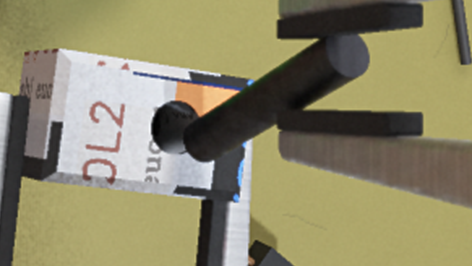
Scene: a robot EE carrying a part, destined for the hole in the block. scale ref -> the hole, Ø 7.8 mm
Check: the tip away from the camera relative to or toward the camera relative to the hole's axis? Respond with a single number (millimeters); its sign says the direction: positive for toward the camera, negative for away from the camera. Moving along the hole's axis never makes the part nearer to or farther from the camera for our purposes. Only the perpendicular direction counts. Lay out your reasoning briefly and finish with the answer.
Tip at (202, 141), hole at (176, 127)
Gap along the axis ≈ 4.9 mm
Pushed straight in, it lands at (188, 140)
Its miss has a component of 13.0 px away from the camera
Scale that way ≈ 6.48 px/mm
Offset = 13.0 / 6.48 = 2.0 mm
Answer: -2.0
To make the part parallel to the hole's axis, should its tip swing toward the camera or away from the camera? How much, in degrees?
Away, 4 deg
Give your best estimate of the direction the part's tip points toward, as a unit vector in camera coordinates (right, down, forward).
[-0.48, 0.34, 0.81]
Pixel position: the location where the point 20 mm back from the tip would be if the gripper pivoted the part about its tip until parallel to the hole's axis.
(270, 148)
